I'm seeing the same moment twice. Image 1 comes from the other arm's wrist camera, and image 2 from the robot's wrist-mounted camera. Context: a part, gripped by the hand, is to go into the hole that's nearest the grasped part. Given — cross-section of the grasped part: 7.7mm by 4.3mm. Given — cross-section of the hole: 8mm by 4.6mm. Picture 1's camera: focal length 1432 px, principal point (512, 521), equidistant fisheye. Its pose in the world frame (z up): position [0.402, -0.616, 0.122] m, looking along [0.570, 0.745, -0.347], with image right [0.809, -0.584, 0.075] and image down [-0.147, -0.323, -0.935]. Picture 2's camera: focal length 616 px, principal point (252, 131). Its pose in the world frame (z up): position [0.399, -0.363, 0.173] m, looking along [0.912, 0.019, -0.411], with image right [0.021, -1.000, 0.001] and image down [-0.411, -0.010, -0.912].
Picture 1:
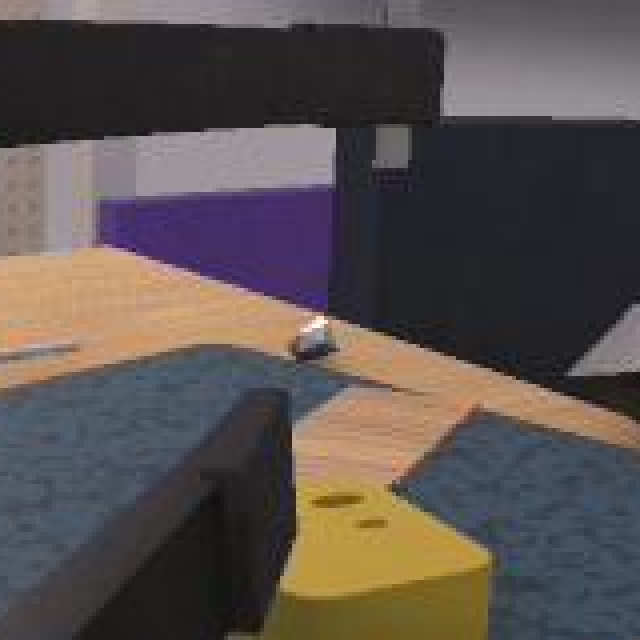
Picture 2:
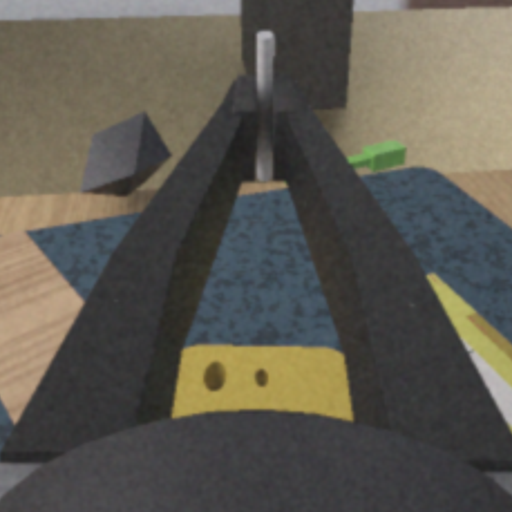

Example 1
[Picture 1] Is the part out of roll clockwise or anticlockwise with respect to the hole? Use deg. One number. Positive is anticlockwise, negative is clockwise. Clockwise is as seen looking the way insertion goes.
0
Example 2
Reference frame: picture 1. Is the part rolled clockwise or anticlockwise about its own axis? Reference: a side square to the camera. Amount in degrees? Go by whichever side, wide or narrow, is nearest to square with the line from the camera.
Hard to tell from this view: probably between 25° anticlockwise and 75° anticlockwise. I'd look again from closer, or from another side.
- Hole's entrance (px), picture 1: (373, 523)
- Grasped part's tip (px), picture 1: (391, 167)
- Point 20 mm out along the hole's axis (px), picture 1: (377, 437)
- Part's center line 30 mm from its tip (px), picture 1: (400, 23)
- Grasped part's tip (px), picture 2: (264, 175)
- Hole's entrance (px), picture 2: (262, 376)
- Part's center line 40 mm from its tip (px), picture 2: (265, 41)
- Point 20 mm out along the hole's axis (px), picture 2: (262, 331)
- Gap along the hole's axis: 78 mm
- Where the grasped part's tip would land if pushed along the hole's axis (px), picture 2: (262, 376)
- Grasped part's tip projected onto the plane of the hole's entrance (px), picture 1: (373, 523)
